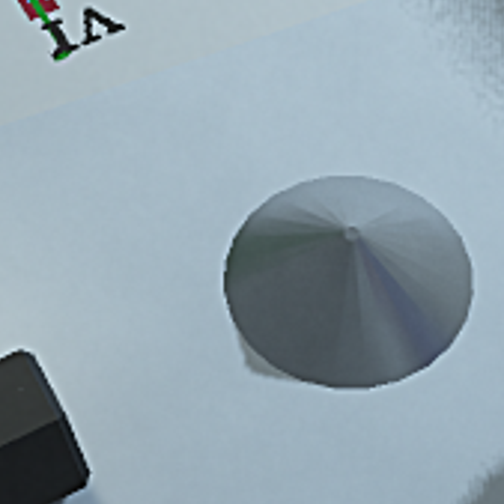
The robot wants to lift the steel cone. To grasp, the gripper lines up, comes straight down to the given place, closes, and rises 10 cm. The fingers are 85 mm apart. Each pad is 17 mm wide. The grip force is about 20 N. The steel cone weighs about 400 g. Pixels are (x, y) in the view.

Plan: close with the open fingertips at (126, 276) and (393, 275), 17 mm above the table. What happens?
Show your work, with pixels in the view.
Way in: a finger hits the steel cone at (393, 251).
Answer: A finger hits the steel cone on the way in.
